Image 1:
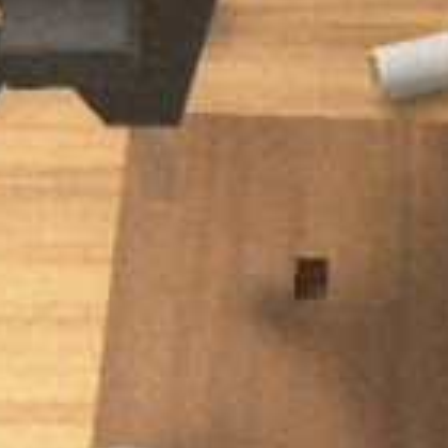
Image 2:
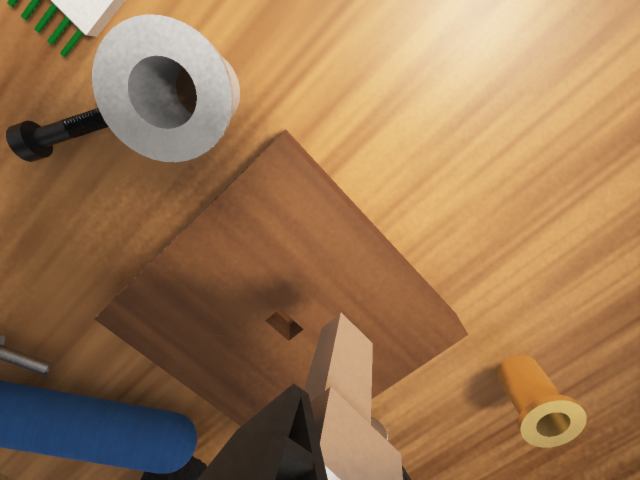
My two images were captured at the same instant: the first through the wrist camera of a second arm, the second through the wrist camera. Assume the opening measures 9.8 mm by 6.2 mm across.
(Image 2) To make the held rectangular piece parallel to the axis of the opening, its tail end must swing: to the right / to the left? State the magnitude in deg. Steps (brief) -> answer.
Tip at (347, 334)
30 mm back along its center line: (329, 455)
If it were straight, that would be at (362, 479)
The difference has a component of 35.3 px to the left
At about 7.87 px/mm, that's 35.3 / 7.87 = 4.5 mm
Its tail end leans asin(4.5 / 30) = 9° that way, so its tip points to the right
Answer: 9° right
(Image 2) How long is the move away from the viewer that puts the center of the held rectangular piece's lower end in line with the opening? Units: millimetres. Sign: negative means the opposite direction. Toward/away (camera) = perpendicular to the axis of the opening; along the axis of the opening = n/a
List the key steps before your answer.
Image 2: tip at (347, 334), opening at (284, 325)
Image 1: tip at (160, 176), opening at (311, 278)
Let g be the gap along the axis, d the offset away from image 2's camera, and s the offset to the right in image 2
s ≈ 15.0 mm
In image 2 it looks 0.3 mm out along the axis: 0.58 g + 0.81 d - 0.09 s = 0.3
In image 1 it looks -24.7 mm across the axis (right is positive): 0.76 d - 0.65 s = -24.7
Solving: g = 30.3 mm, d = -19.7 mm
Answer: +19.7
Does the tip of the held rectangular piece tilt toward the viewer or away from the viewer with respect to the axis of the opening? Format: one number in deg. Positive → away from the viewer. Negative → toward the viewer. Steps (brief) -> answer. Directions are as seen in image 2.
If it were straight, the held rectangular piece would be seen about 37° from end-on
It's seen about 30° from end-on
Its tail end leans 37 - 30 = 7° toward the viewer, so its tip points away from the viewer
Answer: +7
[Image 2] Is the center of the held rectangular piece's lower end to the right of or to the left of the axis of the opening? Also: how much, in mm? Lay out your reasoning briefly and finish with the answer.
Tip at (347, 334), opening at (284, 325)
Gap along the axis ≈ 30.0 mm
Pushed straight in, it lands at (340, 267)
Its miss has a component of 53.0 px to the right
Scale that way ≈ 3.53 px/mm
Offset = 53.0 / 3.53 = 15.0 mm
Answer: 15.0 mm right
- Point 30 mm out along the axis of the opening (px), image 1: (306, 165)
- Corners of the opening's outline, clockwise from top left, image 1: (296, 256), (328, 257), (326, 300), (293, 299)
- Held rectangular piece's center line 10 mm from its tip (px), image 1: (153, 142)
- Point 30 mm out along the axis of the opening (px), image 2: (272, 406)
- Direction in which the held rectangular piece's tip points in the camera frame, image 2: [0.14, -0.27, 0.95]
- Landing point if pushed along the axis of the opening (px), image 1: (179, 288)
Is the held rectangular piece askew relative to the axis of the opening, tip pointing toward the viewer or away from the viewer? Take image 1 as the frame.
Away
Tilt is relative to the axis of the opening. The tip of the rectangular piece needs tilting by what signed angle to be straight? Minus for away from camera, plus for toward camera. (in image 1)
+11°
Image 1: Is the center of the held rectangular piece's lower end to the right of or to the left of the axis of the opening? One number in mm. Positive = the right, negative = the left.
-24.7
